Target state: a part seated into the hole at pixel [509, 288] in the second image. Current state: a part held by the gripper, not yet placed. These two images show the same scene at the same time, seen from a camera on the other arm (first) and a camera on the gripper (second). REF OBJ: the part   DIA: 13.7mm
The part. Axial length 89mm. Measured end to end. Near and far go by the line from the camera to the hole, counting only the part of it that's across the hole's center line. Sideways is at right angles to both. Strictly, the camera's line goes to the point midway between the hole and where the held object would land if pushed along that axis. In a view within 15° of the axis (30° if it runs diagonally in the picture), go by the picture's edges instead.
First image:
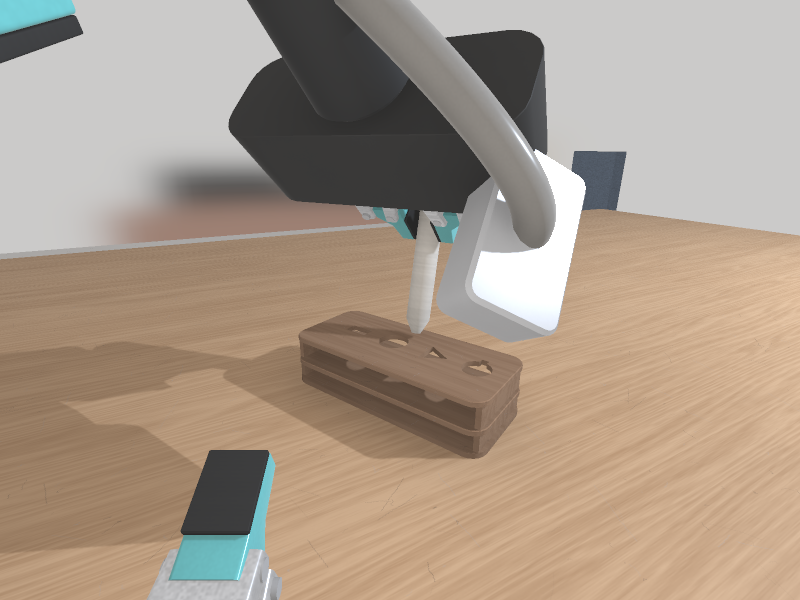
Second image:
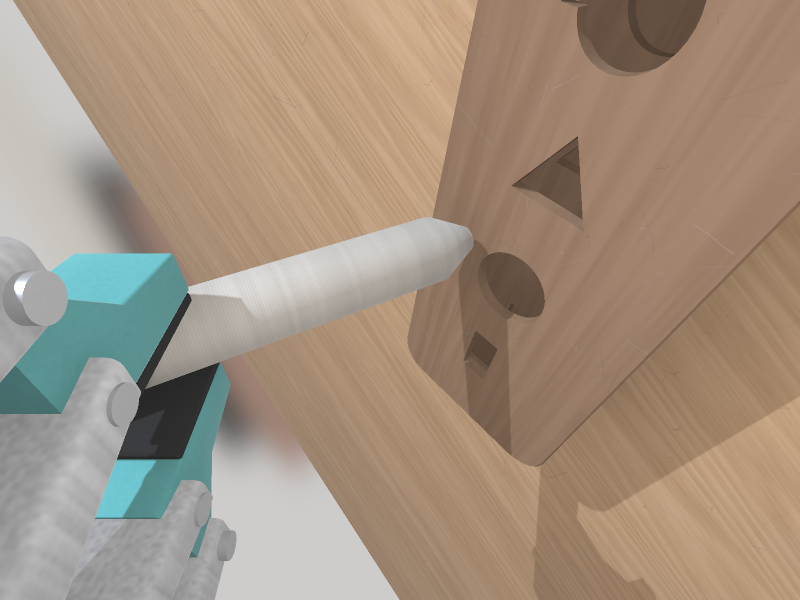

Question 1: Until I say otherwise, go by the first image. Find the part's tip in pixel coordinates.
[416, 332]
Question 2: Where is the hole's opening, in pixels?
[393, 341]
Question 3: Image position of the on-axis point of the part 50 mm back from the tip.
[427, 247]
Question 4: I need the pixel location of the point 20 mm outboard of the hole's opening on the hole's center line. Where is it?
[393, 309]
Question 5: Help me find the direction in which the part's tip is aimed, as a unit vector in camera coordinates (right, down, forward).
[-0.12, 0.98, 0.13]
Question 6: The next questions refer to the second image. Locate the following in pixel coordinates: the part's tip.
[465, 238]
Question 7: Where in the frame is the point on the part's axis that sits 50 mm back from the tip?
[228, 316]
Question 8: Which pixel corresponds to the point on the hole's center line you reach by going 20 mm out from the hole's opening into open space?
[447, 334]
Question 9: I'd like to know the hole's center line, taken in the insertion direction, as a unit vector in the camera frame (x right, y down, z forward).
[0.73, -0.46, 0.50]
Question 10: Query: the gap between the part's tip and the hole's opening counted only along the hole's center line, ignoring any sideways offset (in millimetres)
3.2 mm
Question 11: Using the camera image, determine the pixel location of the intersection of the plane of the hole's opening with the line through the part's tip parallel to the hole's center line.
[475, 232]
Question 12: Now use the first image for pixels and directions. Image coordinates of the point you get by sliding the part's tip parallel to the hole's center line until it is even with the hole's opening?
[415, 337]
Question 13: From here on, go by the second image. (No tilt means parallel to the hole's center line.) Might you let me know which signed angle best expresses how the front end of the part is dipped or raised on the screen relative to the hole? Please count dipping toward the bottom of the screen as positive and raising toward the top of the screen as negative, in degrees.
+12°
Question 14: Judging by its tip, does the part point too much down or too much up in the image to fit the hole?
down
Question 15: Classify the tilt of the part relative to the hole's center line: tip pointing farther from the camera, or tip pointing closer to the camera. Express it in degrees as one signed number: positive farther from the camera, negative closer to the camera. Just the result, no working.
-8
